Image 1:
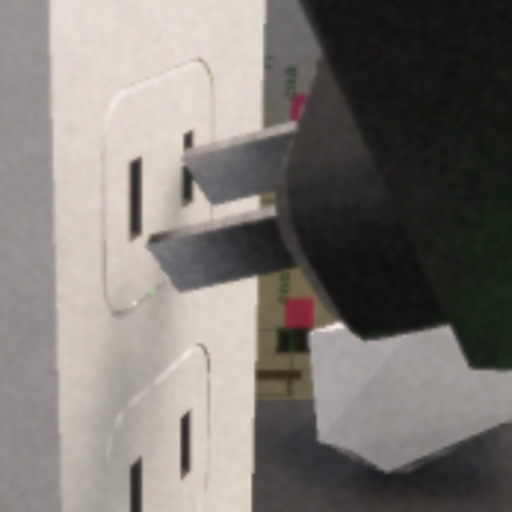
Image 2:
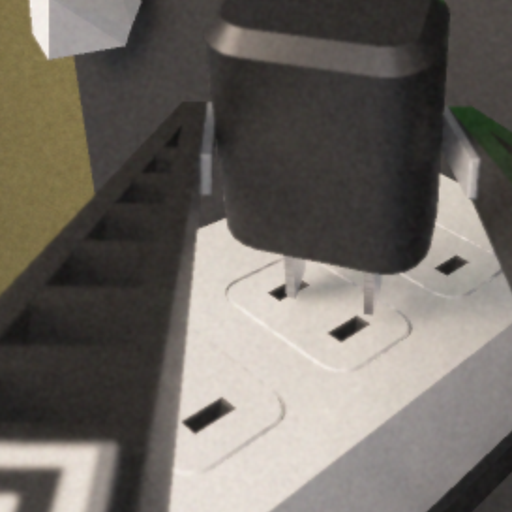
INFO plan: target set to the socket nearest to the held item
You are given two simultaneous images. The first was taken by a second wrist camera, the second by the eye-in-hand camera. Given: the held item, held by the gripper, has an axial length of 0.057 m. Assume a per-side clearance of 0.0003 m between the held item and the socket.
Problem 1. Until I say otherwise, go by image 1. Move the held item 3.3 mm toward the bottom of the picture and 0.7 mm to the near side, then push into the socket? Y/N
No. That move goes the wrong way. Tilt the held item's tail end 18.6 deg toward the bottom of the picture and 10.1 deg to the far side, pivoting on its leading end. Twist it 26.5 deg clockwise, as seen from its tail end. Move the held item 3.3 mm toward the top of the picture and 0.7 mm to the near side. Then push it straight in.
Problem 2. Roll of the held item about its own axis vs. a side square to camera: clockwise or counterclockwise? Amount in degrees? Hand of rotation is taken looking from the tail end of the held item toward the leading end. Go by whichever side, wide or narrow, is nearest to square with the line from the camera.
counterclockwise, 34.9 deg
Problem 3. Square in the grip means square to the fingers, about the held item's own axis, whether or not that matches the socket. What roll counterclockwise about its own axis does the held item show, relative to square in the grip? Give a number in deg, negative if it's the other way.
-17.6
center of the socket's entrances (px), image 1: (162, 183)
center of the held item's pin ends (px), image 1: (179, 220)
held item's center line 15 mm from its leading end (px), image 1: (318, 187)
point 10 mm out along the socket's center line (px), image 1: (263, 196)
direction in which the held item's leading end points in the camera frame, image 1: [-0.94, 0.18, 0.30]
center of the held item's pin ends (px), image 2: (334, 292)
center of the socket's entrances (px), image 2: (318, 308)
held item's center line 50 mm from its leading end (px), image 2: (326, 44)
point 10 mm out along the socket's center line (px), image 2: (327, 253)
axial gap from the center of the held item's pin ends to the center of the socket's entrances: 1.8 mm
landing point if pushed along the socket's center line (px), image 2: (332, 301)
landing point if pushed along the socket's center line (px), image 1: (161, 218)
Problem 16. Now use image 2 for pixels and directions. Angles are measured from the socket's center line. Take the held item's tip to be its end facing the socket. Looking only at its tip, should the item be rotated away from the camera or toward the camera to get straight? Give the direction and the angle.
Toward the camera, 19.6°
